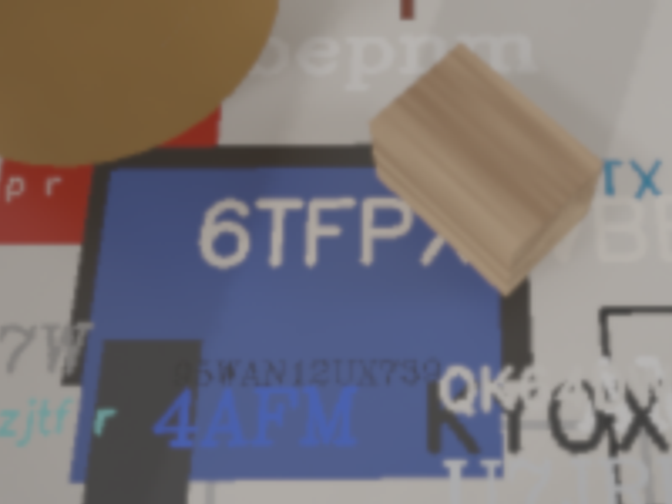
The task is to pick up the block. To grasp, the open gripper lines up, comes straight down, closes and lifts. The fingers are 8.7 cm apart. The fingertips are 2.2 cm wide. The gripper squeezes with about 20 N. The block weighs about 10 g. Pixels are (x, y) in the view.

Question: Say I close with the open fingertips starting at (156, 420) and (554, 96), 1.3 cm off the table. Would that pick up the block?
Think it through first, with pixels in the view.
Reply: Way in: clear.
The fingers overlap it by 1.0 cm from their tips.
Width at the pads: 2.2 cm
Once gripped, the pads press on it head-on.
Weight: about 10 g
Center of mass: (483, 170), 0.2 cm horizontally from the middle of where it's gripped
The pads can hold that.
Answer: Yes.
